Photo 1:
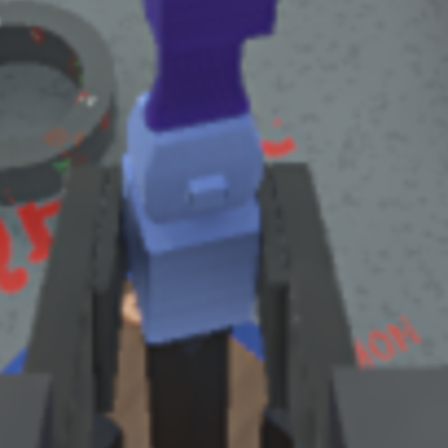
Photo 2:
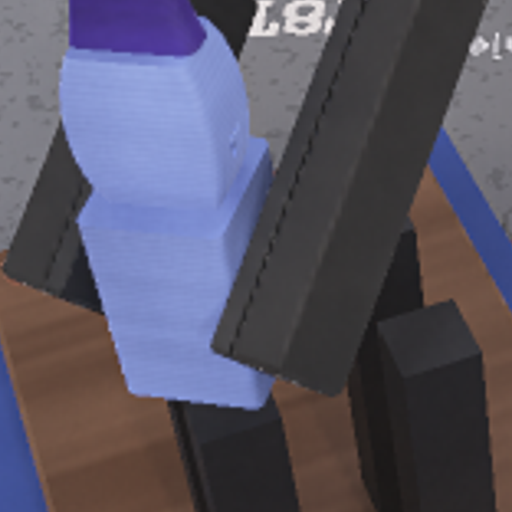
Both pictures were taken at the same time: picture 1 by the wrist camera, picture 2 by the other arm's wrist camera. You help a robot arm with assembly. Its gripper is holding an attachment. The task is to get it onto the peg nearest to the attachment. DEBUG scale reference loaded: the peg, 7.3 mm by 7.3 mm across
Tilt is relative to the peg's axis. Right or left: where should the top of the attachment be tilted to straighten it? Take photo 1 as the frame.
left
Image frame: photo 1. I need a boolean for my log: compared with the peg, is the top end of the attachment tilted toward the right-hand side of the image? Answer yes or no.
yes
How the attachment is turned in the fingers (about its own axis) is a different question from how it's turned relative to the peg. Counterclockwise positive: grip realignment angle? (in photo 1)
-14°
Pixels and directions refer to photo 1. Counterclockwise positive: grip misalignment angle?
+14°
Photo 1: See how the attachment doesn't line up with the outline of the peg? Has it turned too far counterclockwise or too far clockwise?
clockwise
